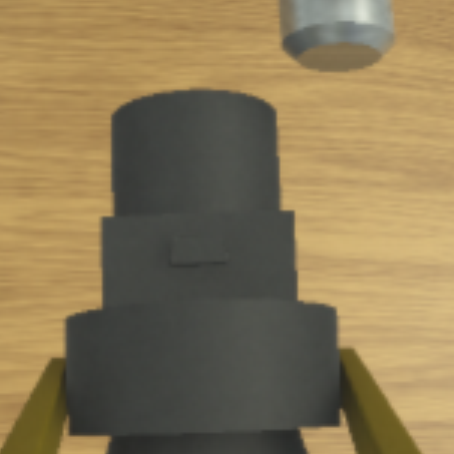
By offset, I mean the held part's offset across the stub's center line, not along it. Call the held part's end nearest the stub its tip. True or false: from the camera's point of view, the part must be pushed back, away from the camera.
False
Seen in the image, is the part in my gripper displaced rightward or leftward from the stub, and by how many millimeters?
Leftward, 20.0 mm
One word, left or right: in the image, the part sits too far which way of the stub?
left
